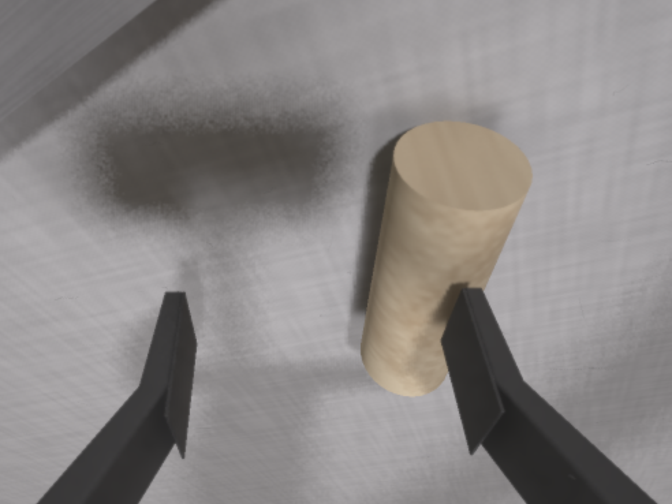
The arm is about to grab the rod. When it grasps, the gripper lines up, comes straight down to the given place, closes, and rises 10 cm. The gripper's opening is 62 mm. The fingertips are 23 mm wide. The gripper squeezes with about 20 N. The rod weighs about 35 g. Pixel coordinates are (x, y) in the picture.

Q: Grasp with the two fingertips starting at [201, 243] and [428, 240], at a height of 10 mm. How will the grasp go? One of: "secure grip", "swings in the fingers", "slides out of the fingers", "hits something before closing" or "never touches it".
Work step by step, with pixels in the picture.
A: Way in: a finger hits the rod at [457, 271].
Answer: hits something before closing
